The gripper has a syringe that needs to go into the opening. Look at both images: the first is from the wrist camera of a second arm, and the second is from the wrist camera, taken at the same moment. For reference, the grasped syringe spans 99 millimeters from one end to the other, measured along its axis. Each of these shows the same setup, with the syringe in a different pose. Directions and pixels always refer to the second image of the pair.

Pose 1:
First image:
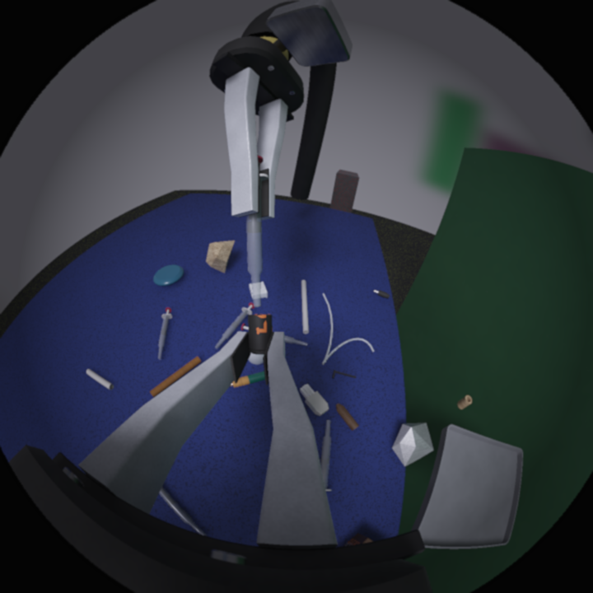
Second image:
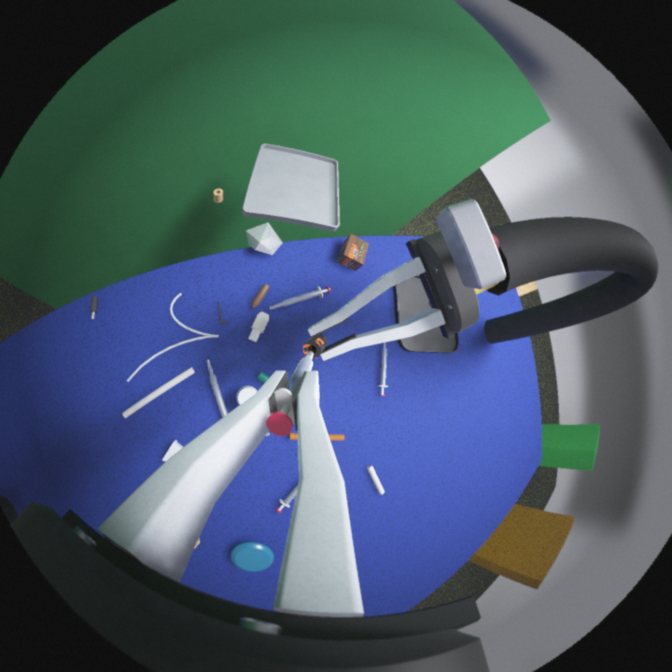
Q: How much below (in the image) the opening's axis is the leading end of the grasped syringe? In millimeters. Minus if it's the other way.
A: 1.8
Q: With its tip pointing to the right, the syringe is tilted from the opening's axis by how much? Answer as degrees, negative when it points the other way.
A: -9
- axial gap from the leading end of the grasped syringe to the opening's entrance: 5.6 mm

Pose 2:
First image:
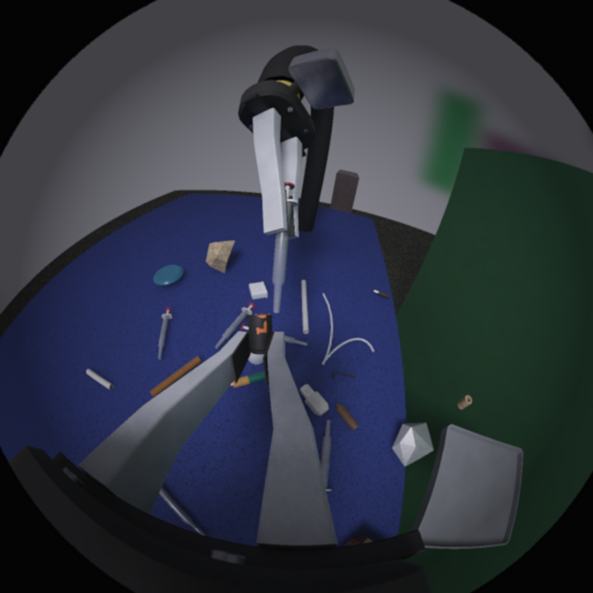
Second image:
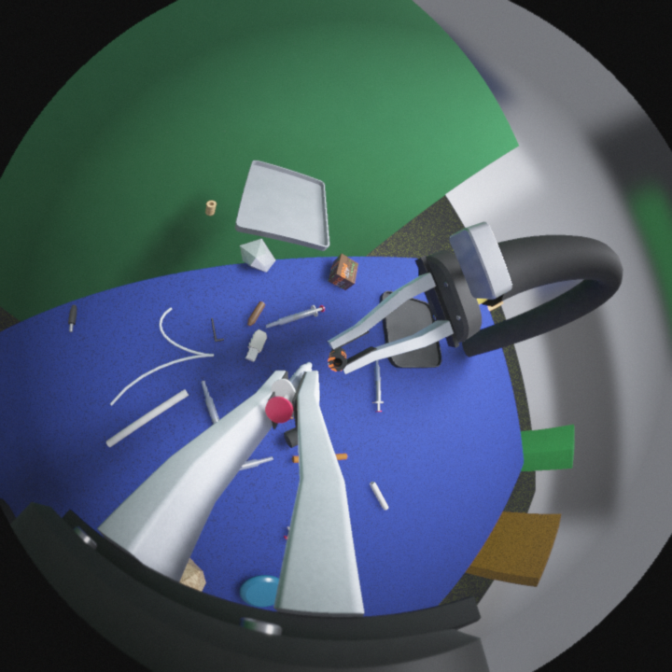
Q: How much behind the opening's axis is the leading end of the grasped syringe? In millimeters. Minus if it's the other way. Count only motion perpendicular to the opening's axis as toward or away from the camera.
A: 8.4
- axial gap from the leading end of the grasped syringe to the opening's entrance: 0.4 mm
